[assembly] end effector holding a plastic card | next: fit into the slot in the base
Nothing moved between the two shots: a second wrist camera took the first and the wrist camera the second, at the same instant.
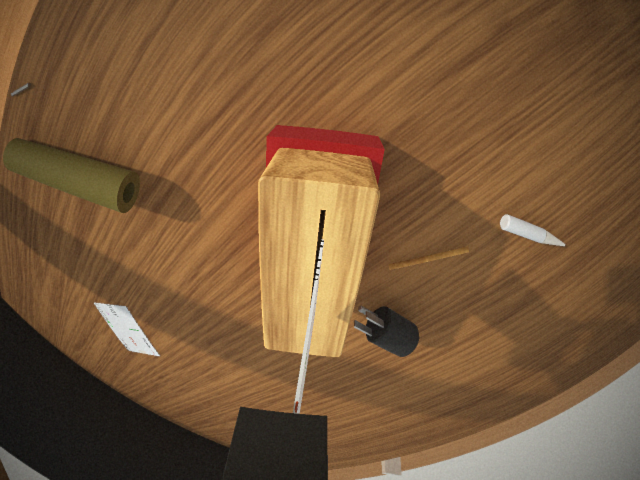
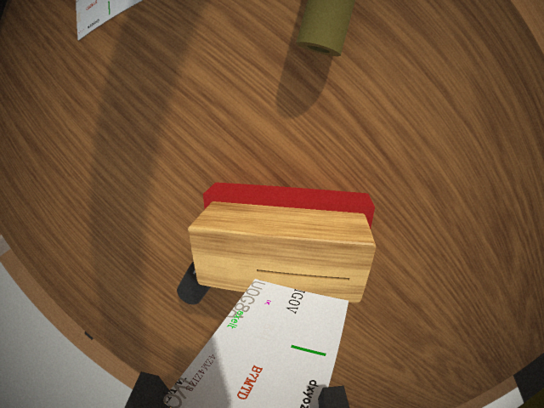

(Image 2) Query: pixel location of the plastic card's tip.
[300, 290]

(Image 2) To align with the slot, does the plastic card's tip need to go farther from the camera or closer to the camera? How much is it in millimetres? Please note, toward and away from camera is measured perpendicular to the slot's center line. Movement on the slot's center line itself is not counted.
1.1 mm closer

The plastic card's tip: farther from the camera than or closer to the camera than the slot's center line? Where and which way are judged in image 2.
Farther

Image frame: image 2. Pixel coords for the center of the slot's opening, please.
[302, 275]

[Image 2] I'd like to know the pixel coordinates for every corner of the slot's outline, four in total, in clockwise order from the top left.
[257, 269], [349, 277], [348, 280], [257, 272]

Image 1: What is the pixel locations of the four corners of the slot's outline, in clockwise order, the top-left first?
[320, 210], [325, 211], [313, 308], [309, 307]

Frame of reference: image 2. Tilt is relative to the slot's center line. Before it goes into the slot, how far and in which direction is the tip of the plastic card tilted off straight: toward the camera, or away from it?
2° away from the camera

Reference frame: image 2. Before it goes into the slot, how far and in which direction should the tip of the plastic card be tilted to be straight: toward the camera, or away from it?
2° toward the camera

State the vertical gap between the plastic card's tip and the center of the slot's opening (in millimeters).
11.8

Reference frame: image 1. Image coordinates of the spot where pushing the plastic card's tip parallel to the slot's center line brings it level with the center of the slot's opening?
[319, 267]

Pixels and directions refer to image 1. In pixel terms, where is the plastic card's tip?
[317, 285]

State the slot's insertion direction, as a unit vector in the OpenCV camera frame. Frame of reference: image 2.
[0.16, -0.40, 0.90]

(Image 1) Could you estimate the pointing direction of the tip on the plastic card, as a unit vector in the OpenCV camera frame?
[0.12, -0.71, 0.69]

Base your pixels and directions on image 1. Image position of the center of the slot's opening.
[316, 265]

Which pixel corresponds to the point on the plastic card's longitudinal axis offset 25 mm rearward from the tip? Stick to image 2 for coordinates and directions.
[285, 322]

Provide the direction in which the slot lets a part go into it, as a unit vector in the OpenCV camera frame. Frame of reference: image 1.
[0.06, -0.56, 0.83]

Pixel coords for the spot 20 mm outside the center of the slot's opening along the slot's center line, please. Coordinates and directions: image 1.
[313, 298]

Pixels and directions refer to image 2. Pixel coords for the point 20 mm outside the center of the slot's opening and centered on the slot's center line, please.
[300, 299]

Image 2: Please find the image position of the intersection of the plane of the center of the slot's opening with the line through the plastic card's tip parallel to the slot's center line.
[301, 277]

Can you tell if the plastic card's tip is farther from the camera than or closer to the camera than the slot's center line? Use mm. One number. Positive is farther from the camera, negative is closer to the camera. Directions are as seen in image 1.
0.6

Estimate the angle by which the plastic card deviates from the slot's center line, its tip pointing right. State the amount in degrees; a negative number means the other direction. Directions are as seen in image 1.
3

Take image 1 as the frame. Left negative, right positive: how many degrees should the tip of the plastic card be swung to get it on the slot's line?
-3°
